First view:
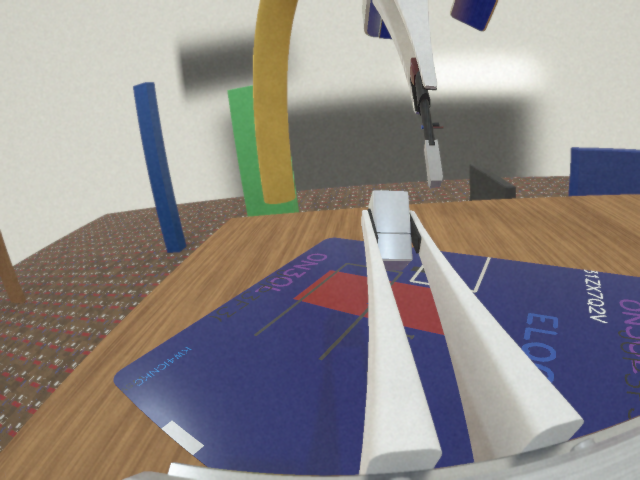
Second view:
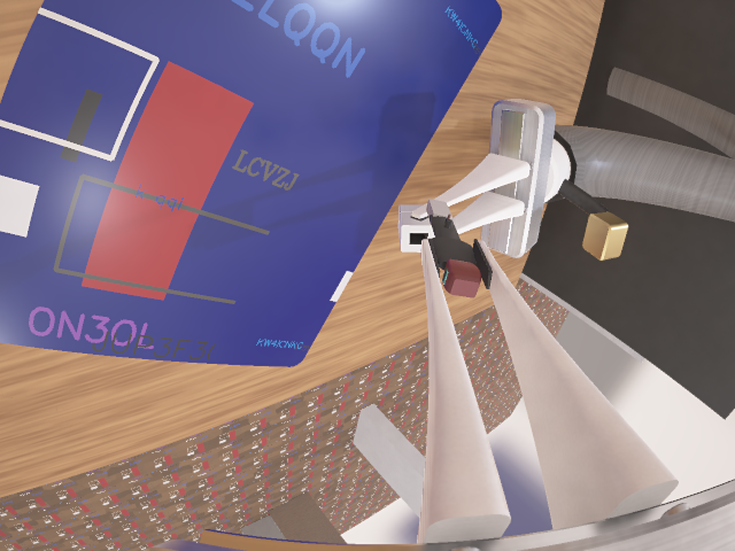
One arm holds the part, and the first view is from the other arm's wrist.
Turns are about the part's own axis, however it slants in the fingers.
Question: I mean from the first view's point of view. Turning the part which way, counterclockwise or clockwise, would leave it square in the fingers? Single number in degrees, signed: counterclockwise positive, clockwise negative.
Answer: -10
